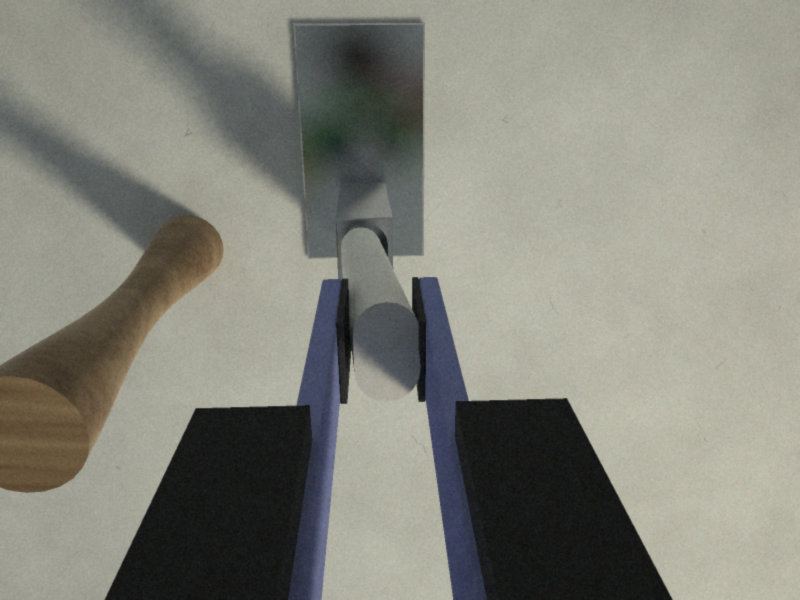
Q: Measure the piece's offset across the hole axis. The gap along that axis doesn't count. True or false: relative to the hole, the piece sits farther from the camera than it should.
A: False
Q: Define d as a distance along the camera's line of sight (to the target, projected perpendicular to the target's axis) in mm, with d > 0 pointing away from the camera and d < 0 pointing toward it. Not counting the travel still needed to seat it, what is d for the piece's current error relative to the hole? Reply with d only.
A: -1.2
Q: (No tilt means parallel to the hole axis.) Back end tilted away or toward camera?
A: toward
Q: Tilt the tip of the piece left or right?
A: Right
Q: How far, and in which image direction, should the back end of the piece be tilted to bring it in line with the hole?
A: 3.1° to the left
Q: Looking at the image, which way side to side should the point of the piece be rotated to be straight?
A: Right
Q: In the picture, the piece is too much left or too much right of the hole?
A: Too much left
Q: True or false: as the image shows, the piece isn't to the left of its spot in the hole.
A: False
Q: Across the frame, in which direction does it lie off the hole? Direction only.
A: left
